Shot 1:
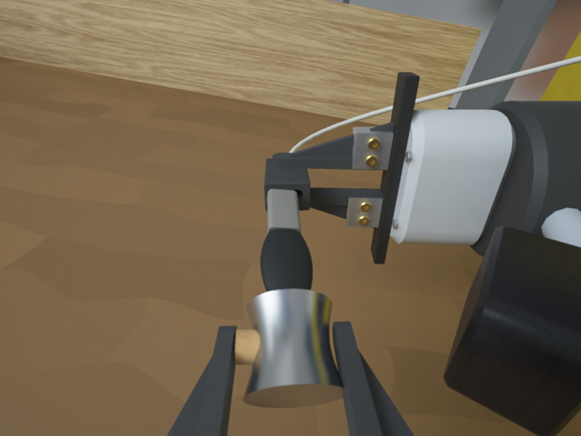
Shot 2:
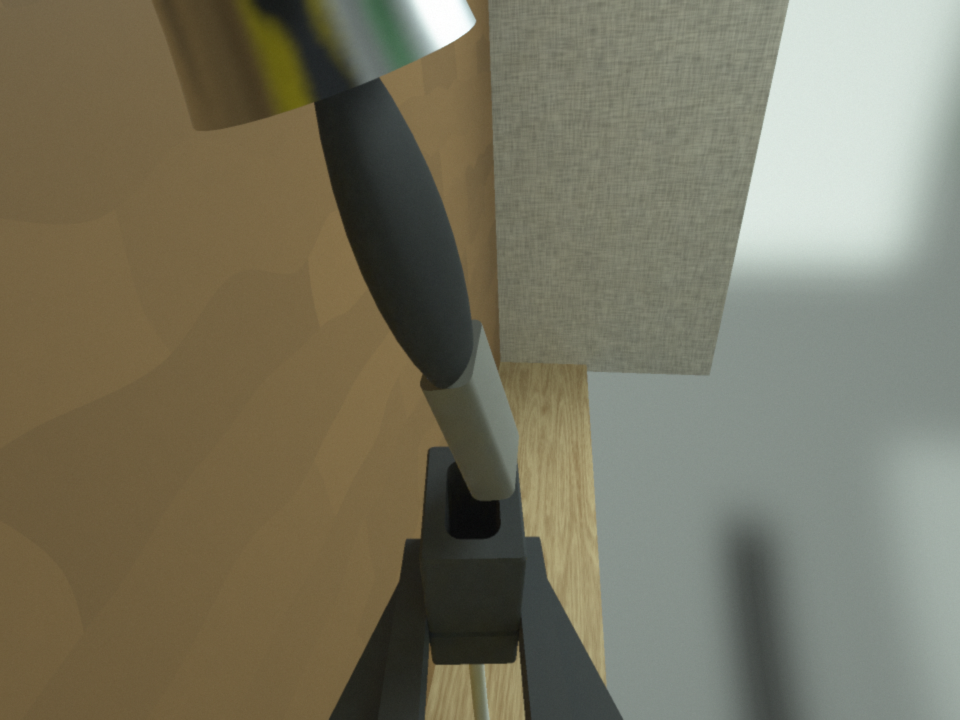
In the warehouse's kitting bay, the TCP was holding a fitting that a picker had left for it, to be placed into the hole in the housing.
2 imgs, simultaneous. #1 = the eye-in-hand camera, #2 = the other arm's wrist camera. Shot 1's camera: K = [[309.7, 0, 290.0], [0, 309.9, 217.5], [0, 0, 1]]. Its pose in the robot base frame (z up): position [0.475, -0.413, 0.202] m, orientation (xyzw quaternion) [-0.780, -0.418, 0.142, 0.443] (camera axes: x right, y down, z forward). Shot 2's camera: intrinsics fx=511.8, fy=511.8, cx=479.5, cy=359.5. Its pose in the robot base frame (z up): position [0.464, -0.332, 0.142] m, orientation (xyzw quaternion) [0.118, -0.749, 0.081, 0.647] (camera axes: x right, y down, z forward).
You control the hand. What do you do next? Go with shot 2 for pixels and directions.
Tilt the fitting's tail end 16° to the right and 2° away from the viewer, pivoting on its tip. Turn it 8° anticlockwise, as seen from its tail end. Move the fitting 3.5 mm to the left and 2.5 mm toward the viewer. Then slide it straight in.
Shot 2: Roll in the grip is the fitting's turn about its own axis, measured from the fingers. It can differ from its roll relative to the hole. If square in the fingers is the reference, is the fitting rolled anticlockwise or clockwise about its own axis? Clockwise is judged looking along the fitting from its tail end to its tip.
Clockwise
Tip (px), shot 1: [282, 194]
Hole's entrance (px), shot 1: [287, 197]
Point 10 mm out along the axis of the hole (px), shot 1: [288, 208]
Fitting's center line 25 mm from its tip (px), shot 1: [285, 240]
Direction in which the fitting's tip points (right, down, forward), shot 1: [-0.06, -0.73, 0.68]
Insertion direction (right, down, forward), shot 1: [-0.04, -0.52, 0.85]
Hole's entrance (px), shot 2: [472, 496]
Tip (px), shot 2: [496, 464]
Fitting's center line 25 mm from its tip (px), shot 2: [442, 329]
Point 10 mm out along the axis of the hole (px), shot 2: [471, 449]
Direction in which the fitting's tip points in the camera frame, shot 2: [0.27, 0.75, 0.61]
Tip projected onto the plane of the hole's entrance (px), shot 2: [496, 482]
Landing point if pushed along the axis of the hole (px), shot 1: [281, 190]
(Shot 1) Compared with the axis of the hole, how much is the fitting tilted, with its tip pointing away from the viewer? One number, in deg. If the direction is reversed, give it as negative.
-16
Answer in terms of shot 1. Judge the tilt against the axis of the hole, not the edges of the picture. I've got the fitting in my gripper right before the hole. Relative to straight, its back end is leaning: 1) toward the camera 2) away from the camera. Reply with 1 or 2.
2
